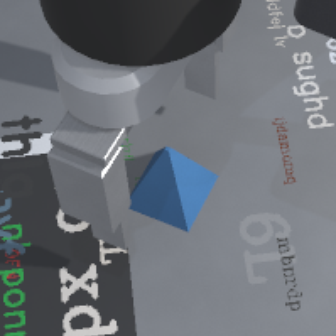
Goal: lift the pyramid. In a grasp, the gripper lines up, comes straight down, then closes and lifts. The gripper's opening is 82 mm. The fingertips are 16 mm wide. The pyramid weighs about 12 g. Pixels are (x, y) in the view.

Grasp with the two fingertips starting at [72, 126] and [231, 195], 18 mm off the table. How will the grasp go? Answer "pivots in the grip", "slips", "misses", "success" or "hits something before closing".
success
